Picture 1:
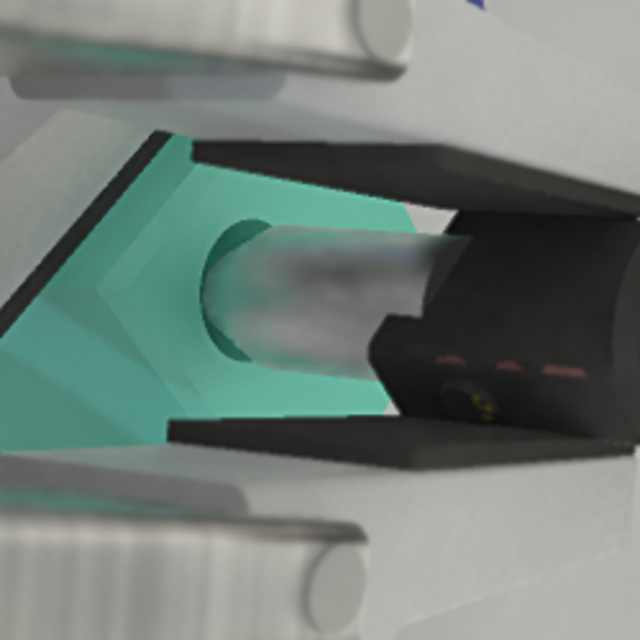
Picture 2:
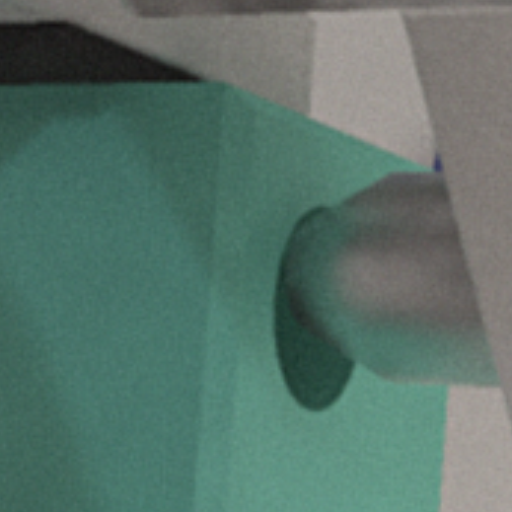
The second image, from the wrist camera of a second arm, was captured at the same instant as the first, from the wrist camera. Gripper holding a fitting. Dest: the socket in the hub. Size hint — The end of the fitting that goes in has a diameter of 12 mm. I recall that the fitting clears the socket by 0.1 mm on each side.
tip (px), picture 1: [230, 292]
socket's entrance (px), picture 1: [251, 290]
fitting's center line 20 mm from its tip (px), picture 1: [429, 310]
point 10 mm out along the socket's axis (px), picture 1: [347, 297]
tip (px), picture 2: [311, 275]
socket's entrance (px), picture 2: [321, 309]
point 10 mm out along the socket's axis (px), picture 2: [479, 315]
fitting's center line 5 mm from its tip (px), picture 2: [389, 277]
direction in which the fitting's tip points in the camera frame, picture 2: [-0.89, -0.05, 0.44]
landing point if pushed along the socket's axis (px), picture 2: [308, 275]
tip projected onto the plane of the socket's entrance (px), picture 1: [228, 292]
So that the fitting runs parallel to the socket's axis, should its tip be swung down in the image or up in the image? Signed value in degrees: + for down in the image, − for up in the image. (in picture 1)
0.9
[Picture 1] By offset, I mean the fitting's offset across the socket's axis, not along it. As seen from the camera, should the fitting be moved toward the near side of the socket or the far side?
far
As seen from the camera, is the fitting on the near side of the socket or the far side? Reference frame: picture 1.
near
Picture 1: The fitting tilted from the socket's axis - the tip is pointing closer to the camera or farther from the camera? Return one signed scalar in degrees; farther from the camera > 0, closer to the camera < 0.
1.3
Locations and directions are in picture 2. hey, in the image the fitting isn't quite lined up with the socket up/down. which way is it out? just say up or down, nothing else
up
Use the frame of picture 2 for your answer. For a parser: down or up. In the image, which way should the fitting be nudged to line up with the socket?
down
